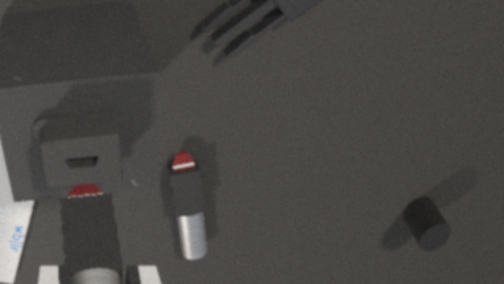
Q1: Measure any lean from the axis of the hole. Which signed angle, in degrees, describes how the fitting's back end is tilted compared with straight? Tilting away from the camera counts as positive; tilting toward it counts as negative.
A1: +4°

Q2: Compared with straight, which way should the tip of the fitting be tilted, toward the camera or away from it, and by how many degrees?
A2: Away from the camera, 4°

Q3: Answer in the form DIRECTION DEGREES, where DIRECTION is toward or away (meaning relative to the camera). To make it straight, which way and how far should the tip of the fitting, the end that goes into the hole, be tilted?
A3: away 4
